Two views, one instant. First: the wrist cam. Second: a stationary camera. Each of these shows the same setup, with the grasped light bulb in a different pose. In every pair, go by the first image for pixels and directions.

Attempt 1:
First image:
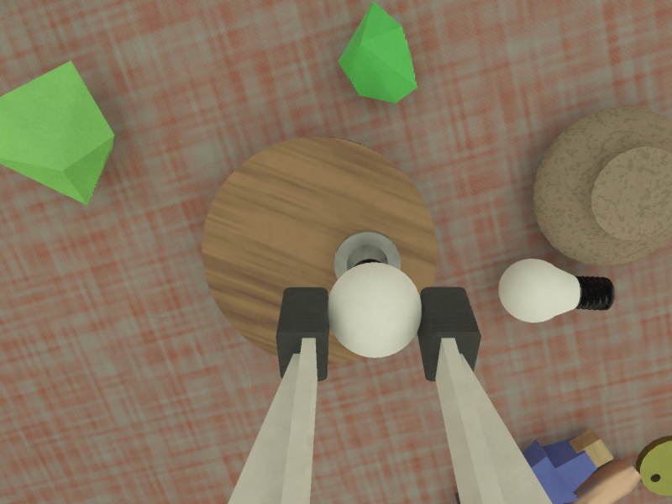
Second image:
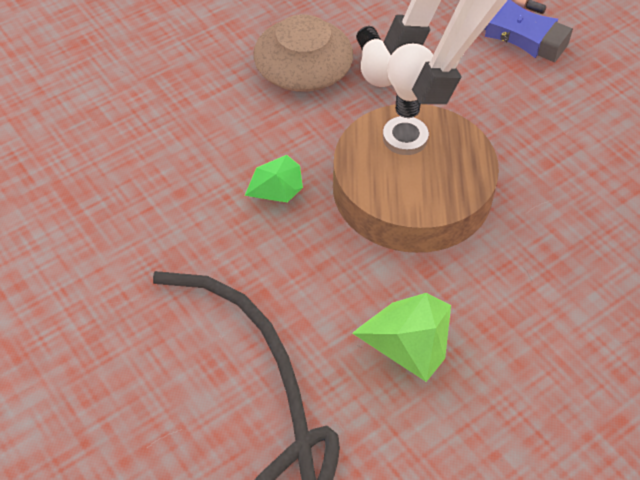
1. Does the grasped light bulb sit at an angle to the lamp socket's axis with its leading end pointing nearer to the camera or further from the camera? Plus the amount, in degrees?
0 deg
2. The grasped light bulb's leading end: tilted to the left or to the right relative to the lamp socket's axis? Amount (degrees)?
0 deg
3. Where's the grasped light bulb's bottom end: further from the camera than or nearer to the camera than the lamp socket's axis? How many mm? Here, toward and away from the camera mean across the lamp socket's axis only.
nearer, 0.5 mm
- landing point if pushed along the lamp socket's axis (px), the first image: [367, 263]
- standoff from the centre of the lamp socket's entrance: 15.5 mm

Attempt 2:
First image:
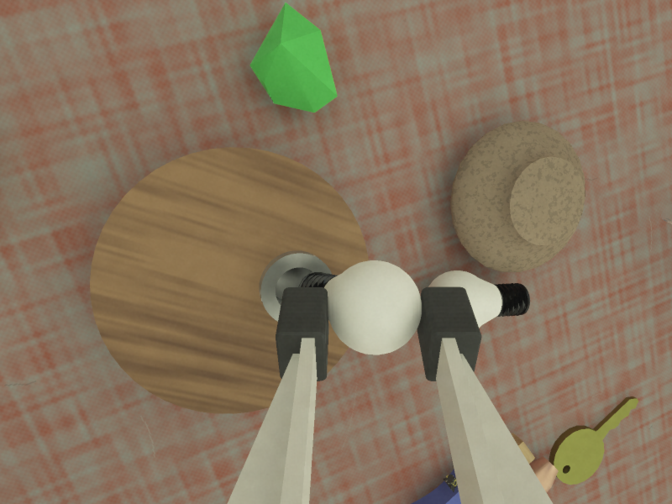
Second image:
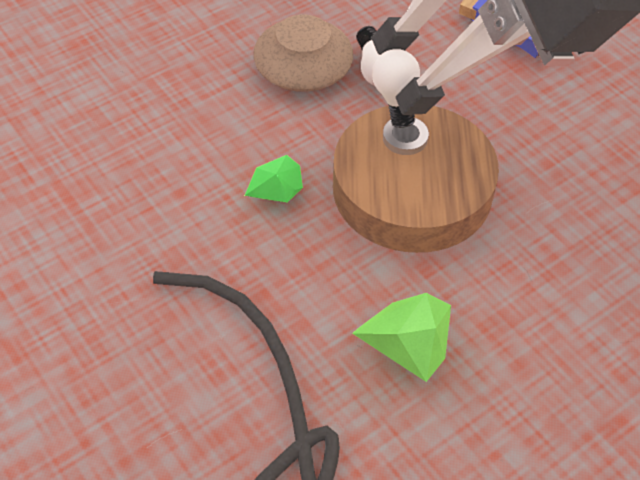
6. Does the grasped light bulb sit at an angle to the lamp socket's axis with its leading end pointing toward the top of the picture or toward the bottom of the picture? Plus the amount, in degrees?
down, 4 deg
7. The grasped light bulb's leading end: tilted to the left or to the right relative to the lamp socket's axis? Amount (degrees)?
left, 21 deg
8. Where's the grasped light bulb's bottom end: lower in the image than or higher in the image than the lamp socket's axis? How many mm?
0.0 mm
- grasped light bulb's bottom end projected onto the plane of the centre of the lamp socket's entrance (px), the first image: [311, 289]
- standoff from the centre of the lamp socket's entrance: 3.2 mm

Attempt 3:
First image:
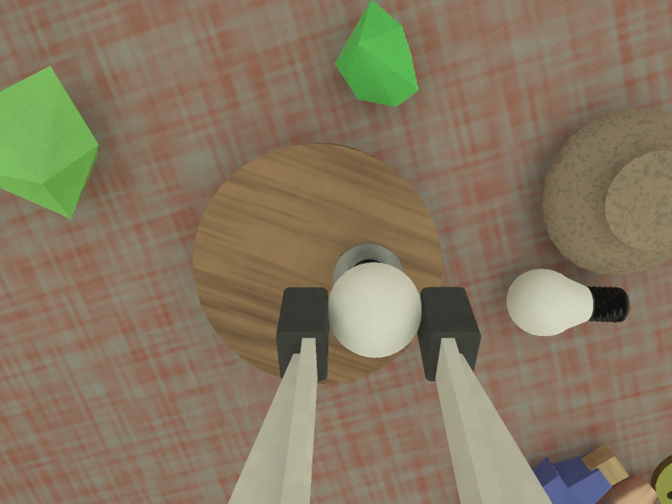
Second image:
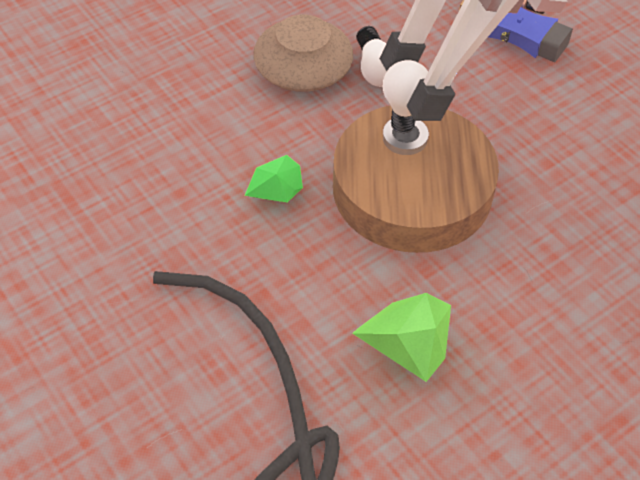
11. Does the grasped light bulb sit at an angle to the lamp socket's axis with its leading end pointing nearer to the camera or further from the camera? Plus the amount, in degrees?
0 deg
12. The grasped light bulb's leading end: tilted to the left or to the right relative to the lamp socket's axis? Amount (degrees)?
0 deg
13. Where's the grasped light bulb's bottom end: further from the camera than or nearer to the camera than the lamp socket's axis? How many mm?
nearer, 2.2 mm
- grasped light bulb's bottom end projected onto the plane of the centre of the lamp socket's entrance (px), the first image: [367, 271]
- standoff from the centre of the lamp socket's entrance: 6.2 mm

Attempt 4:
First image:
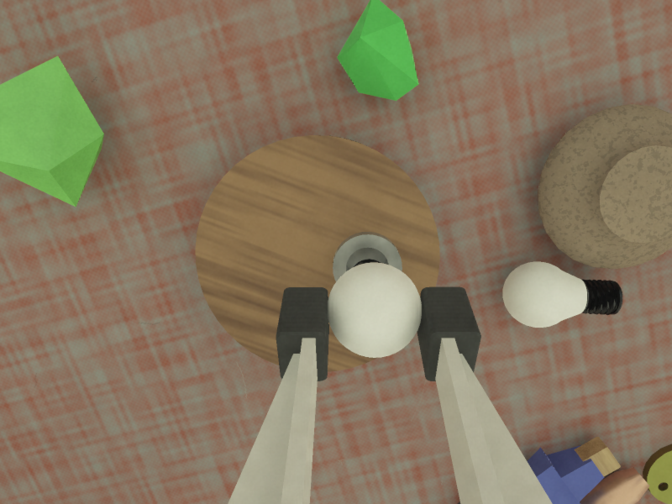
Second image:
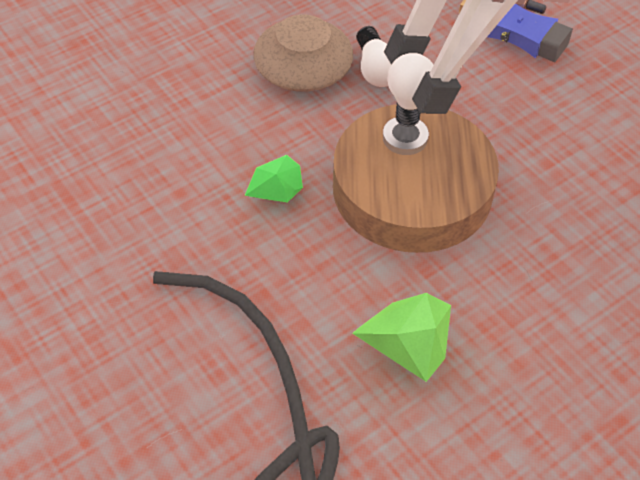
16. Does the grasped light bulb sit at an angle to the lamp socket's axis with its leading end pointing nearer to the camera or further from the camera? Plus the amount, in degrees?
0 deg
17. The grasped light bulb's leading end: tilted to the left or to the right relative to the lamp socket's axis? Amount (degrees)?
0 deg
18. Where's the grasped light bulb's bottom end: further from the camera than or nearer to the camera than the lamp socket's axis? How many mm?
0.0 mm
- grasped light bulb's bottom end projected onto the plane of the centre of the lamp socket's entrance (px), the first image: [367, 268]
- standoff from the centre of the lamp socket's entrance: 9.8 mm

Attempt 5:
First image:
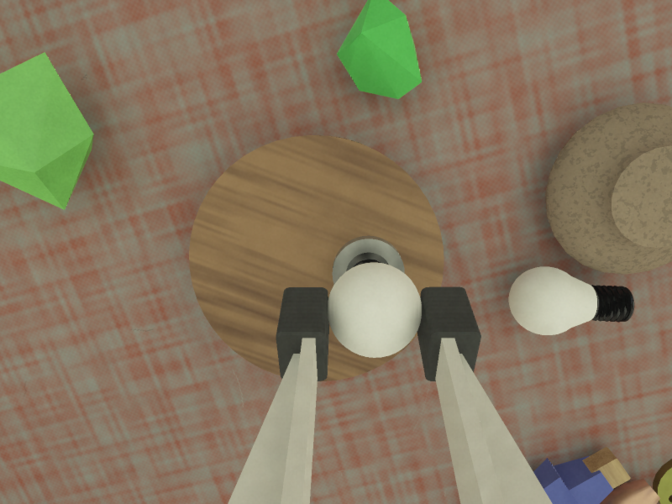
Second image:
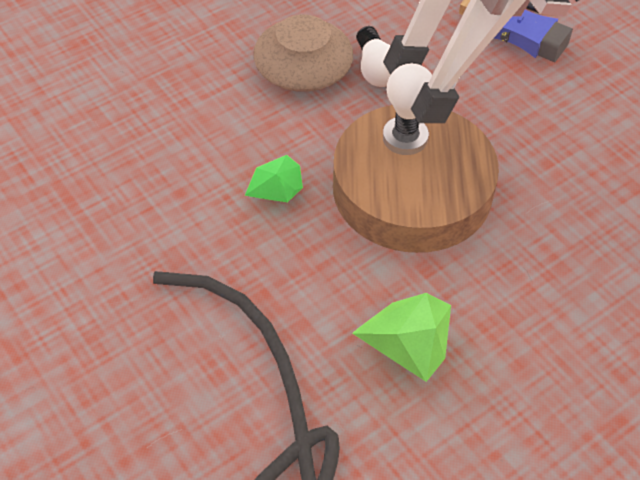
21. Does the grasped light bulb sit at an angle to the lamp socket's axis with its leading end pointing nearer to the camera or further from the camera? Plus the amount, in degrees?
0 deg
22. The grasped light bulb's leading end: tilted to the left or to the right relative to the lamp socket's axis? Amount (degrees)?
0 deg
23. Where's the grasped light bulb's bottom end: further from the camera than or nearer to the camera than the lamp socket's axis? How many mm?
0.0 mm
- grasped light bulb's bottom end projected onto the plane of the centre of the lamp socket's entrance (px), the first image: [368, 274]
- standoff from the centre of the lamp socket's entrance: 3.5 mm
